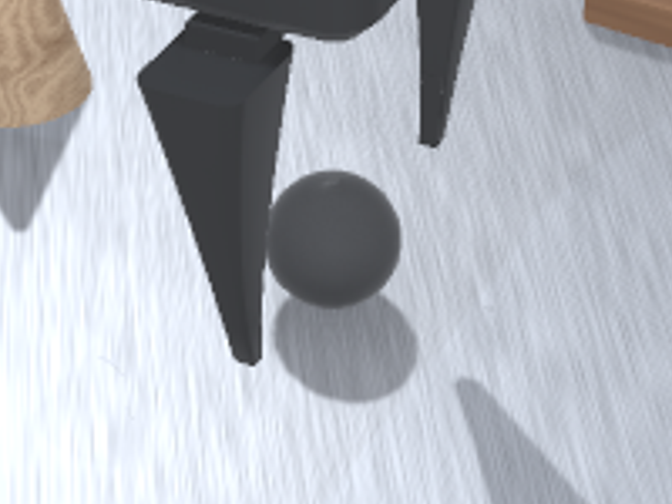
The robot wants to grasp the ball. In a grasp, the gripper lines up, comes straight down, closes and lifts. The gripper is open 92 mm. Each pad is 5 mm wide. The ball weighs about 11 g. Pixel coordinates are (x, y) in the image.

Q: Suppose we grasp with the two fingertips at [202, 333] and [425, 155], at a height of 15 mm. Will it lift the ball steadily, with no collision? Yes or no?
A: Yes
